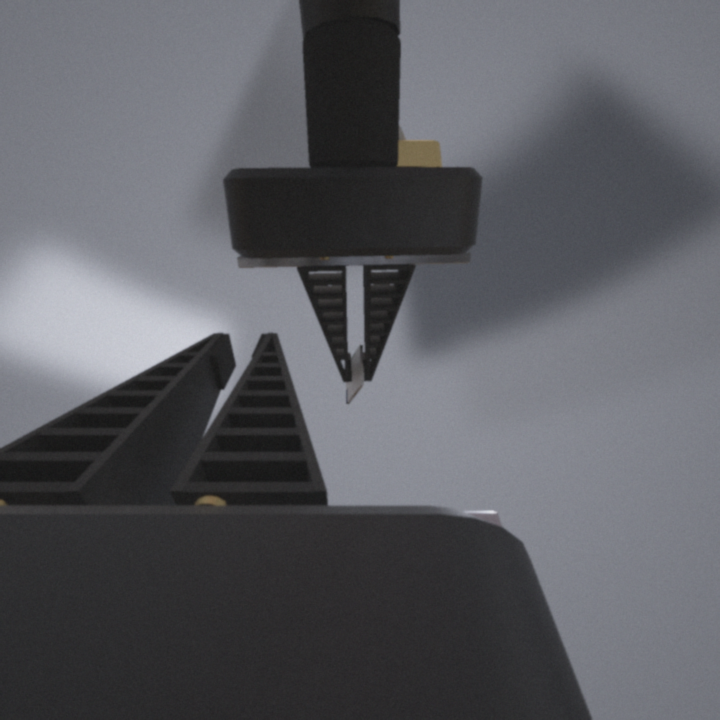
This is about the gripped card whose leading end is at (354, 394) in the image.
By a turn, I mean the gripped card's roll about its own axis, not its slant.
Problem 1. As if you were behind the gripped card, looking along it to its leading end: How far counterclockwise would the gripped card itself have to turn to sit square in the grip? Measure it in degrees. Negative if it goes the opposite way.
-22
